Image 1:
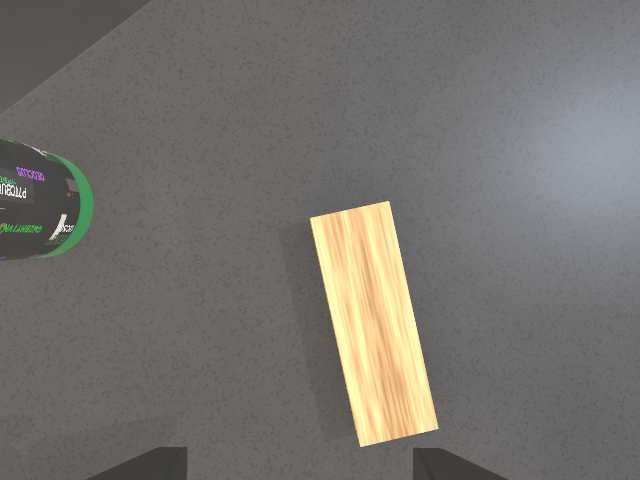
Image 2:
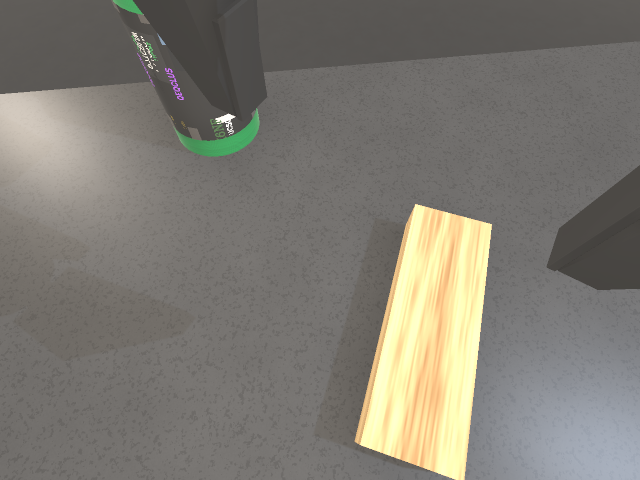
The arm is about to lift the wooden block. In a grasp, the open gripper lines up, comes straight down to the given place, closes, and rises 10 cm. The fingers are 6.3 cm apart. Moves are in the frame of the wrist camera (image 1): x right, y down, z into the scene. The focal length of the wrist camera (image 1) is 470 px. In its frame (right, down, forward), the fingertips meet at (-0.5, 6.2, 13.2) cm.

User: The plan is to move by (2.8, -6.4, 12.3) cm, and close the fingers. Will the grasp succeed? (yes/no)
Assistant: yes

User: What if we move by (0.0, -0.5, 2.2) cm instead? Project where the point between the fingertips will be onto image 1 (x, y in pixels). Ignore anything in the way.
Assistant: (303, 415)

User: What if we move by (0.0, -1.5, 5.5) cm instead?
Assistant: (306, 358)
